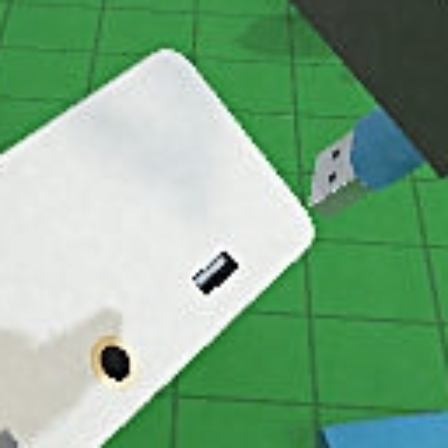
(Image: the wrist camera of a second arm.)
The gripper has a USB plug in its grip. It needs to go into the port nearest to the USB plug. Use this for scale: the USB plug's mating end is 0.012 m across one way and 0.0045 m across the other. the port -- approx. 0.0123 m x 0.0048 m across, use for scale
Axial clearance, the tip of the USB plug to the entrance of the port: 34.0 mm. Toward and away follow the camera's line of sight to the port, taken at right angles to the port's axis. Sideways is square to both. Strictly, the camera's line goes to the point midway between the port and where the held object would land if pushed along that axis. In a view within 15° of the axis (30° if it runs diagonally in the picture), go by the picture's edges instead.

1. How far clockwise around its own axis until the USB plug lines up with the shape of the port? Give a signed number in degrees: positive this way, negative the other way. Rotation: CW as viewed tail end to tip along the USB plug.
29
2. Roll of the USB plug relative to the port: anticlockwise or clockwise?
Anticlockwise
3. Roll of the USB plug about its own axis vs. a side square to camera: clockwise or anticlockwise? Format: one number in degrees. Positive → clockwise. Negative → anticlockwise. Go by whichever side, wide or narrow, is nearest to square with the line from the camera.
-35
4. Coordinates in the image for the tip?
[321, 187]
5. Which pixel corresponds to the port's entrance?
[215, 272]
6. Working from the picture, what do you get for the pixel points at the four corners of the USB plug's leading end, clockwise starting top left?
[316, 155], [335, 167], [327, 220], [307, 207]
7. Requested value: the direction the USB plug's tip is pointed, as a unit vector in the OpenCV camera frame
[-0.55, 0.40, 0.74]
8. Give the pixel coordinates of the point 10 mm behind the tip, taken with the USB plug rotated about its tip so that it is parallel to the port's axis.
[360, 161]
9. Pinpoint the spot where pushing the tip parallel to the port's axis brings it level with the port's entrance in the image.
[208, 263]
